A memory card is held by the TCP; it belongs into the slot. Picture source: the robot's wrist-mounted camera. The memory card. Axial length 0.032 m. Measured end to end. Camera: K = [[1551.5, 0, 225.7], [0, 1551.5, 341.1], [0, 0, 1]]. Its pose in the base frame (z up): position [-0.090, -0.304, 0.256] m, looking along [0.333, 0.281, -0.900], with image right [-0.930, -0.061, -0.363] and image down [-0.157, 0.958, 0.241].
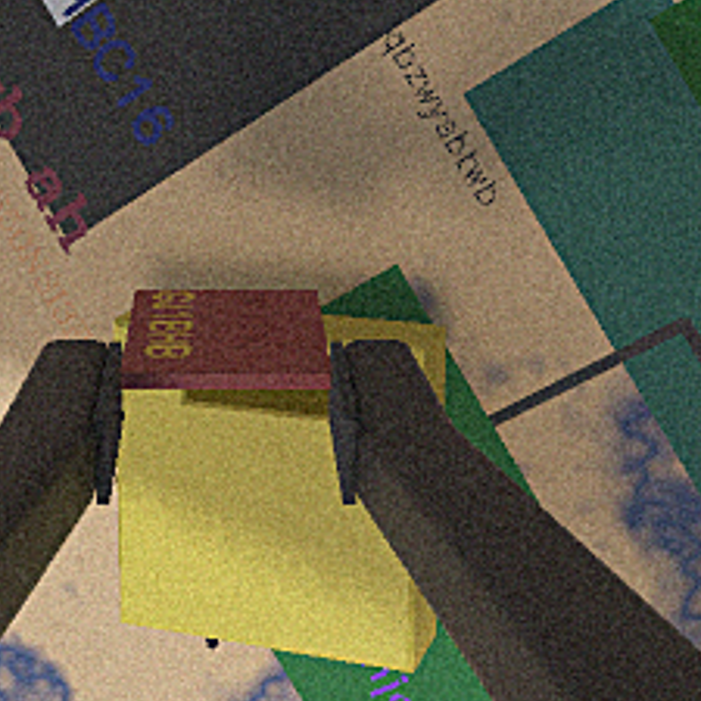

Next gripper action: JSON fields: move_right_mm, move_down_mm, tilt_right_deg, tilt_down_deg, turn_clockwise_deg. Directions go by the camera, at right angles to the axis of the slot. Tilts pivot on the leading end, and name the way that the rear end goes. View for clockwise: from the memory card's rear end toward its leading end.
{"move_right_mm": 3.5, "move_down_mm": 15.9, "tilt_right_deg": -21, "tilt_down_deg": -4, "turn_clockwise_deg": -1}
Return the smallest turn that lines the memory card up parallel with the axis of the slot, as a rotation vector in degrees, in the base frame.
[3, 21, 0]
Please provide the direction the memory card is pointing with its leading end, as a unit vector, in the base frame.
[0.37, -0.05, -0.93]
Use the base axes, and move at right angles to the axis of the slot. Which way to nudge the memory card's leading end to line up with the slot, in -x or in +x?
-x
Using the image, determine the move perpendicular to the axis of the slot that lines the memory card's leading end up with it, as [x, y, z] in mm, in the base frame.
[-4.5, 15.6, 0.0]
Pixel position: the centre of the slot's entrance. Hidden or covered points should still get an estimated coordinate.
[270, 397]
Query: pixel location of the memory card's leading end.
[226, 296]
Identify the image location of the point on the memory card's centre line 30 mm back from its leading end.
[226, 374]
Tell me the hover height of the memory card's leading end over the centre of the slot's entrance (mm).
8 mm
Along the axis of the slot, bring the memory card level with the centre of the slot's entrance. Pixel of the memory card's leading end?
[247, 283]
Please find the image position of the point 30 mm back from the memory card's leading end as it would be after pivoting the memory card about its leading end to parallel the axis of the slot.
[131, 352]
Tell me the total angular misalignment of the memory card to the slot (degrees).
22 degrees
